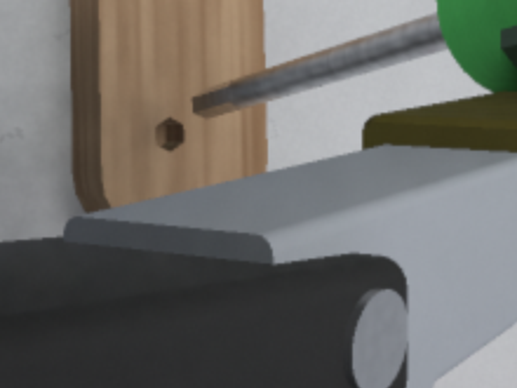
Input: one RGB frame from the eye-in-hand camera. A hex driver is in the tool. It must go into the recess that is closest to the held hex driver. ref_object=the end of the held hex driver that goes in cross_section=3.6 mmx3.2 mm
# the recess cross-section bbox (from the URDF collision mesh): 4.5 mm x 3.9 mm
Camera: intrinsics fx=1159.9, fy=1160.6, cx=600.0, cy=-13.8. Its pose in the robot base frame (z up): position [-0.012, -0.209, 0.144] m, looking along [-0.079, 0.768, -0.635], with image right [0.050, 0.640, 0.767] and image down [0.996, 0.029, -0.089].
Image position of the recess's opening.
[169, 134]
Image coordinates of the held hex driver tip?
[204, 104]
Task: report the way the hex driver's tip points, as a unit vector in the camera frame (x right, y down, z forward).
[-0.69, 0.21, 0.70]
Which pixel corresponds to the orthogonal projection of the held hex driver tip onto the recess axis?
[207, 133]
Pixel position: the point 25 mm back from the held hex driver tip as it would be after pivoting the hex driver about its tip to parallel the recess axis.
[331, 99]
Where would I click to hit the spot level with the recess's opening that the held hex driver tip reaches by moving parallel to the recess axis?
[166, 106]
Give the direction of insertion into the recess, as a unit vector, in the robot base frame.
[0.00, 0.00, -1.00]
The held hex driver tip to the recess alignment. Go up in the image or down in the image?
Down
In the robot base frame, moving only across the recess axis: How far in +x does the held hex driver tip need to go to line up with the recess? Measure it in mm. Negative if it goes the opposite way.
3.6
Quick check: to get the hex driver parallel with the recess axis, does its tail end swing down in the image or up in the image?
Down
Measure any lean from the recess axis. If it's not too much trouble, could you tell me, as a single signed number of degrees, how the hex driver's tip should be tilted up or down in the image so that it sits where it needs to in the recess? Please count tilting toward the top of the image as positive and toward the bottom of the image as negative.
+6.6°
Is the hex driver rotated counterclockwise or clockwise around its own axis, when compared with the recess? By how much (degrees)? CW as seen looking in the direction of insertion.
Counterclockwise, 1.6°
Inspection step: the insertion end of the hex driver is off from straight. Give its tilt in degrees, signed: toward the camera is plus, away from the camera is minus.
-6.2°
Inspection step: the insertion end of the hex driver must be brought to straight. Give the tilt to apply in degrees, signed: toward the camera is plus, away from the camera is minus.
6.2°
